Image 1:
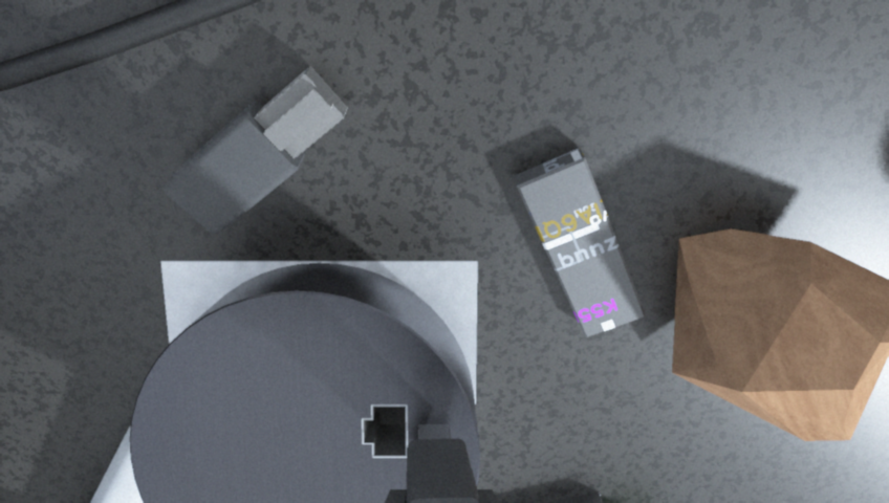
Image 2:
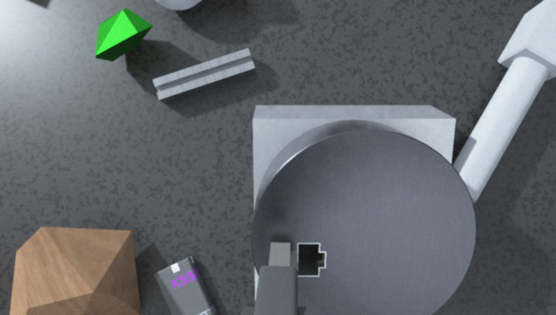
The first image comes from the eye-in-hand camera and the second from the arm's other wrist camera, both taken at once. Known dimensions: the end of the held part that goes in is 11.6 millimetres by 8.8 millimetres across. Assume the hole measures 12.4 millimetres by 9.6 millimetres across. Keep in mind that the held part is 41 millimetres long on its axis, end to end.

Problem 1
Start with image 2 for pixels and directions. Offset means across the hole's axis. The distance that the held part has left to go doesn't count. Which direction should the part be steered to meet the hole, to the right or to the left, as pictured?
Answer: It should be steered to the right.
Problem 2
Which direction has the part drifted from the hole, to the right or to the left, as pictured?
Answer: It has drifted to the left.
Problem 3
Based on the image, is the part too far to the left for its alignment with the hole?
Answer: Yes
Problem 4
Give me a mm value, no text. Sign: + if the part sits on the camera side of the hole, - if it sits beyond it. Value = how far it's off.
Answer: 3.9
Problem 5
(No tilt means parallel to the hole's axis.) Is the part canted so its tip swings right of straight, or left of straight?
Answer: Right
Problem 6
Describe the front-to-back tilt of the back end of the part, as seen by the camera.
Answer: Leaning away from the camera
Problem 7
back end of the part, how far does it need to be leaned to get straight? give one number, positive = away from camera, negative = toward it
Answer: -9°
